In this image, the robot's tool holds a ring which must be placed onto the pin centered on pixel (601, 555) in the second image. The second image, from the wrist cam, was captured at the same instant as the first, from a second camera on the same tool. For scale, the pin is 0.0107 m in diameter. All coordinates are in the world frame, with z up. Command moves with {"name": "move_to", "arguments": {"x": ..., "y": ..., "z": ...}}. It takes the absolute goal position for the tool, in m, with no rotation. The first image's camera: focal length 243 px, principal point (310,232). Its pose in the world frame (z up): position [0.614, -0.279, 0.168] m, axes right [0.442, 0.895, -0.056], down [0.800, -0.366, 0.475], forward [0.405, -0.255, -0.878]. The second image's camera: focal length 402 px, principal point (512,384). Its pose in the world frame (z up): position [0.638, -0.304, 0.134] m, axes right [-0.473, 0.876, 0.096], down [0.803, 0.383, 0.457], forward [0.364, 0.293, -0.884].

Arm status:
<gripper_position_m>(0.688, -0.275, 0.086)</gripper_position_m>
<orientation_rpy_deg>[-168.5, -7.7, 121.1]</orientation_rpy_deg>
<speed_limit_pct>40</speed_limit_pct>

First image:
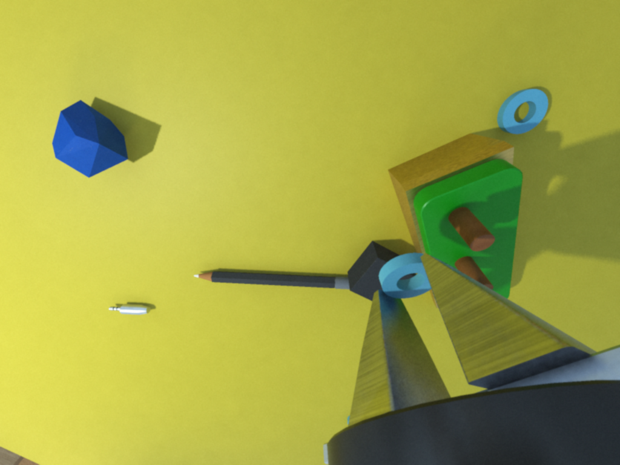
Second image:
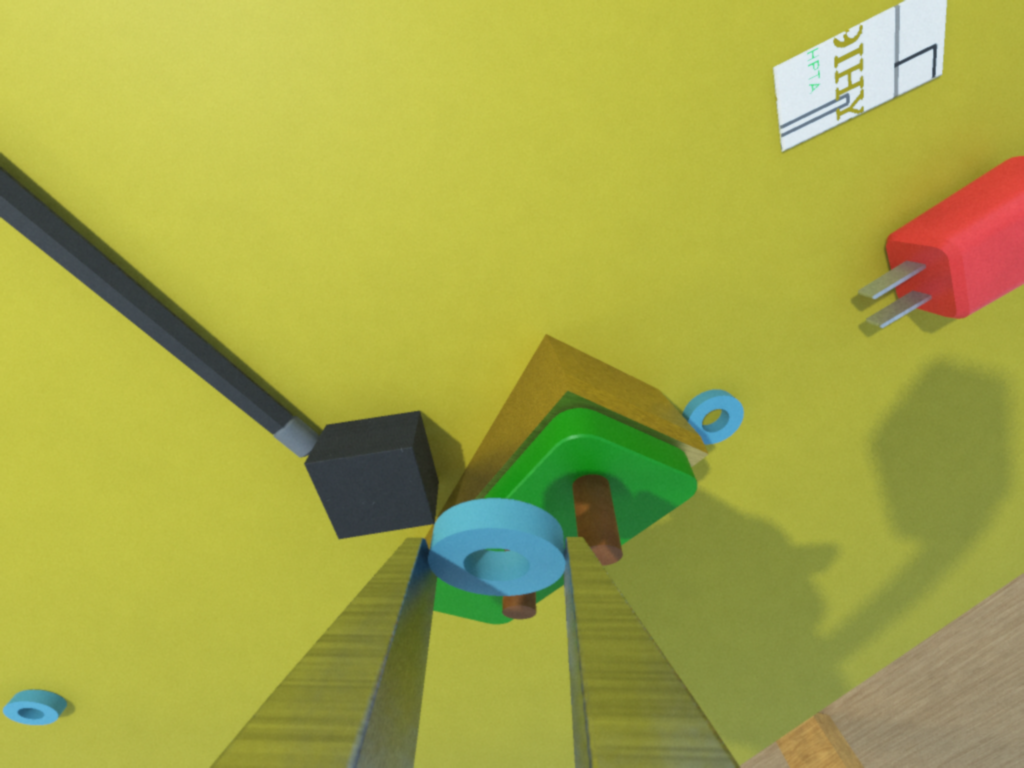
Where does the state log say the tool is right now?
(0.688, -0.275, 0.086)
